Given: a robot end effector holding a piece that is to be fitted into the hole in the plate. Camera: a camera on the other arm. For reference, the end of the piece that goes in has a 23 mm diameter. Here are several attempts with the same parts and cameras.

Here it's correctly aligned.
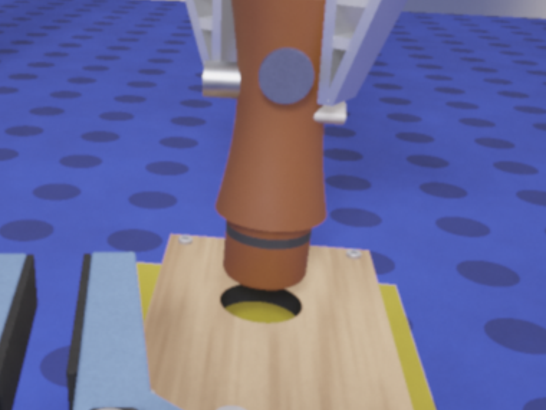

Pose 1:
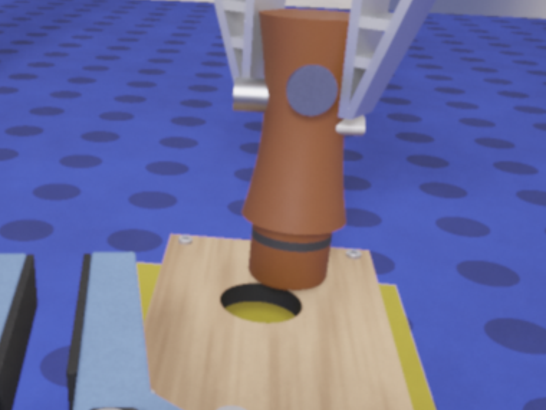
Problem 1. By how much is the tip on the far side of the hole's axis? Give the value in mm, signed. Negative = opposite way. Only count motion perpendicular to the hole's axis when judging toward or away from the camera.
13.8

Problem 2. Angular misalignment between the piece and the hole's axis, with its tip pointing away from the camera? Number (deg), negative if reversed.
-2.6

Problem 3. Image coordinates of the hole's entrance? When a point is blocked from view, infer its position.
x=260, y=302

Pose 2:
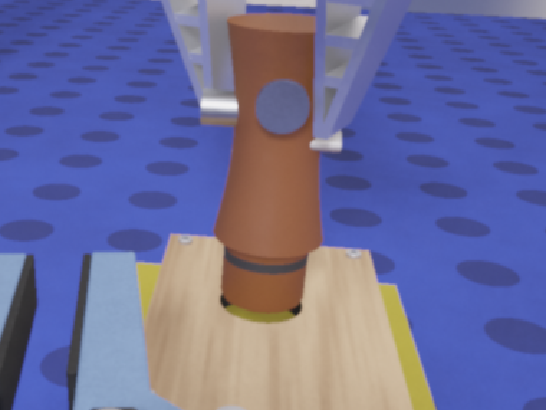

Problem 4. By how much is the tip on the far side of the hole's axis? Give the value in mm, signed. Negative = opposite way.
-0.1

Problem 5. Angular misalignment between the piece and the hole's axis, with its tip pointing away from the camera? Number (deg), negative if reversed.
0.0

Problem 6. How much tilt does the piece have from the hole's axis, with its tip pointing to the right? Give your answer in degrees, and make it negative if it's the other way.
0.0

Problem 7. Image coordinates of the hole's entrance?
x=260, y=302

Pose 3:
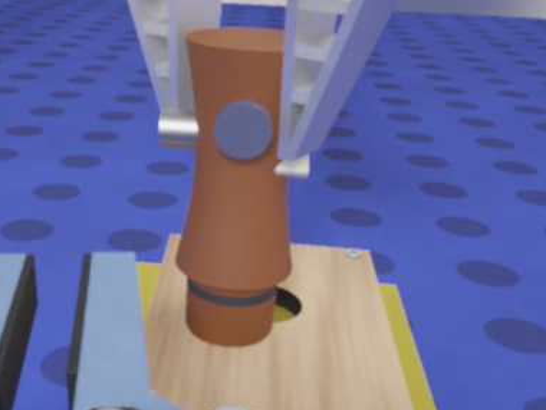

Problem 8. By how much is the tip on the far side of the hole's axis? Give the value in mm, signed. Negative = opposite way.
-16.3

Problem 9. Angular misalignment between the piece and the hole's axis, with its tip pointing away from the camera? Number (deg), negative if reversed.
0.0

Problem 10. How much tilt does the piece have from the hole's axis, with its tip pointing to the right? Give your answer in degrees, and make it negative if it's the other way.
0.0

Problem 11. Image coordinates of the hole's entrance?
x=260, y=302

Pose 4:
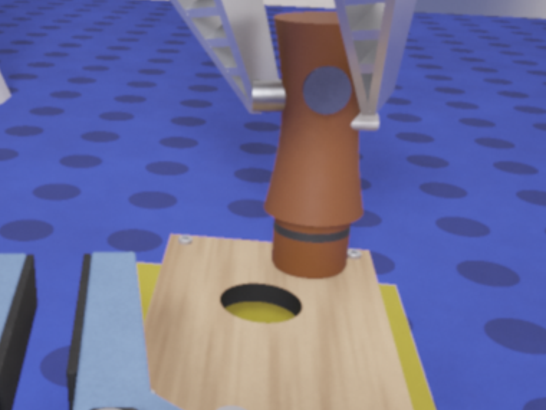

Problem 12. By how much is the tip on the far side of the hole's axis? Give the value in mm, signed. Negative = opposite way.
27.2

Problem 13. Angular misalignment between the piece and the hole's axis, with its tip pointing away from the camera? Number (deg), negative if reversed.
-1.4

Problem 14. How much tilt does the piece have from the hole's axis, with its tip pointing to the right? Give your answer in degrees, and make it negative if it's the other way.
2.4

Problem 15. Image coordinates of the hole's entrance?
x=260, y=302

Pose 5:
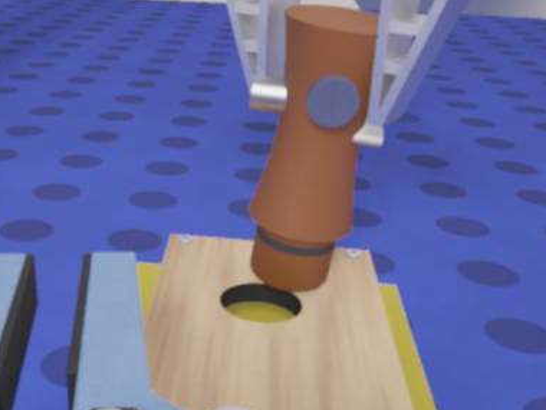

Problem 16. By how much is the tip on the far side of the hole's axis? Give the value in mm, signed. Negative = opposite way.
14.2

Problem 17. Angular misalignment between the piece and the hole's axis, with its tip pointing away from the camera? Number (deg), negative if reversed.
3.5

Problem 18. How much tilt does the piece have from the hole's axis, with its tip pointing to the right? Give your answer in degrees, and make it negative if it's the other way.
-5.1

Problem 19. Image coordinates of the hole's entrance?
x=260, y=302

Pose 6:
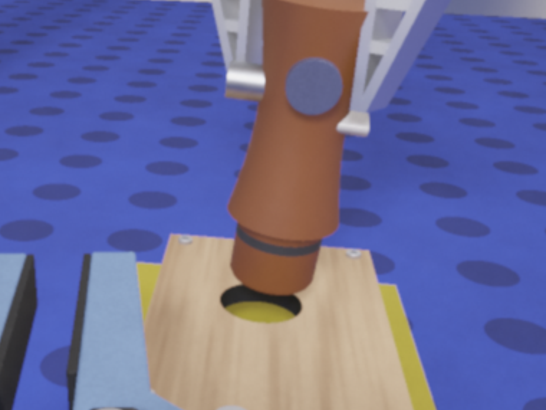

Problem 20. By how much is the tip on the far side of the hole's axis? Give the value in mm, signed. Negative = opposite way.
-0.6

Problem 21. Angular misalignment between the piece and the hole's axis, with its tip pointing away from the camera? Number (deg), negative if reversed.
2.8

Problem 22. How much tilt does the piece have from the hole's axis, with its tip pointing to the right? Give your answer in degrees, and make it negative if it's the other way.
-4.4

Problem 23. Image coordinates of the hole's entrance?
x=260, y=302

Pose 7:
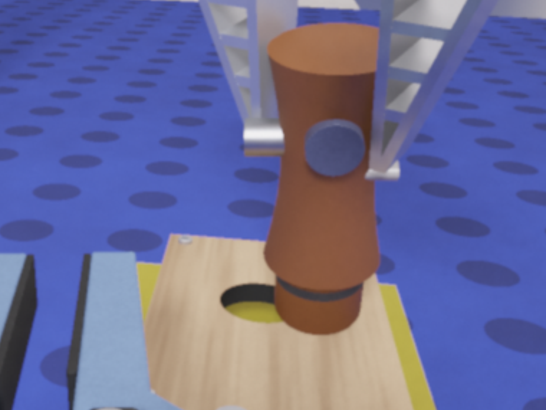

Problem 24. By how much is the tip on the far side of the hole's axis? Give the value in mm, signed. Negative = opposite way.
-3.8

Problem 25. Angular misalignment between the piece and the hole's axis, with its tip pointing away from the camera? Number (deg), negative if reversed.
11.7

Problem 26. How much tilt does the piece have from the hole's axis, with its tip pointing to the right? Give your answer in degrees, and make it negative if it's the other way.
3.2

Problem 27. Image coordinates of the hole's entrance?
x=260, y=302
